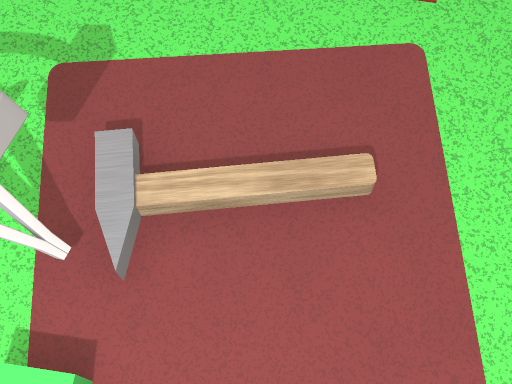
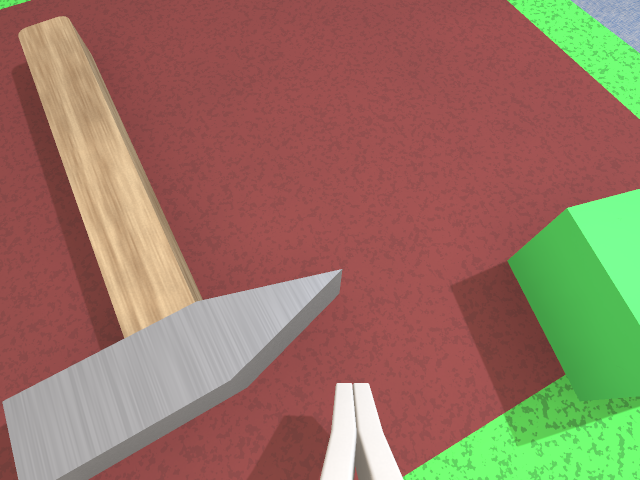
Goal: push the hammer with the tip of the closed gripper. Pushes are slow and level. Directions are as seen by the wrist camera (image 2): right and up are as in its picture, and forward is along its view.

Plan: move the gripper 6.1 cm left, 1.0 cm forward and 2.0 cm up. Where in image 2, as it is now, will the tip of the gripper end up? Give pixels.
(186, 338)

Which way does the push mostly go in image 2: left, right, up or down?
left

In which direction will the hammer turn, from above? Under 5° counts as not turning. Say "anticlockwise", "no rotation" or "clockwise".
anticlockwise
